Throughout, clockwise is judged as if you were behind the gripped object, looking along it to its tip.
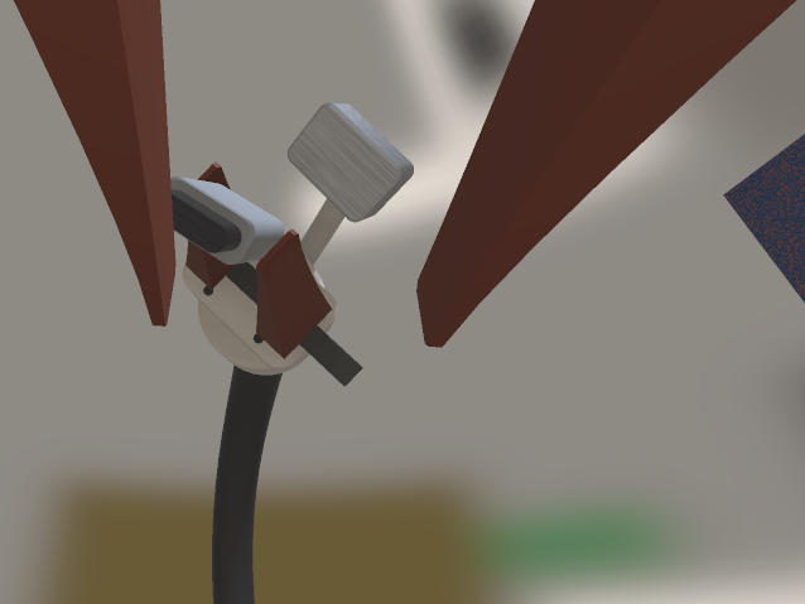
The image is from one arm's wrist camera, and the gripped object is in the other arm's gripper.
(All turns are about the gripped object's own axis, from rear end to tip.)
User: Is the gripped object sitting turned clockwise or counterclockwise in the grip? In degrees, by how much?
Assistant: 10 degrees clockwise

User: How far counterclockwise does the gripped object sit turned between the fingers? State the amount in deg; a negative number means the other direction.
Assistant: -10
